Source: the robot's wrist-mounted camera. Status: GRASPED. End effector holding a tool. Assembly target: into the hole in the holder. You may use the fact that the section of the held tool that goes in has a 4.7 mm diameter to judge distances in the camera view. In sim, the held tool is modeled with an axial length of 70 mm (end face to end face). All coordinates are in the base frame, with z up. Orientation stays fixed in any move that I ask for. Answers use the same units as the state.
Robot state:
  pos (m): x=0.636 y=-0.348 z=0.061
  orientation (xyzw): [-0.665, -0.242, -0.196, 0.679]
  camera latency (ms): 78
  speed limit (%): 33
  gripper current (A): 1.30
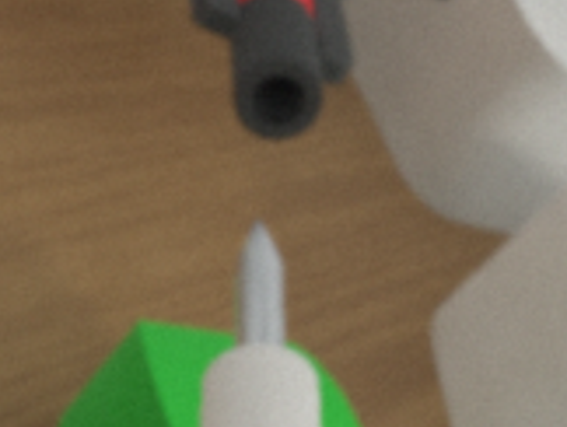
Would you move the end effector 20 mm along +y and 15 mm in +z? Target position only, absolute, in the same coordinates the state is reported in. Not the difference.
x=0.636 y=-0.328 z=0.076
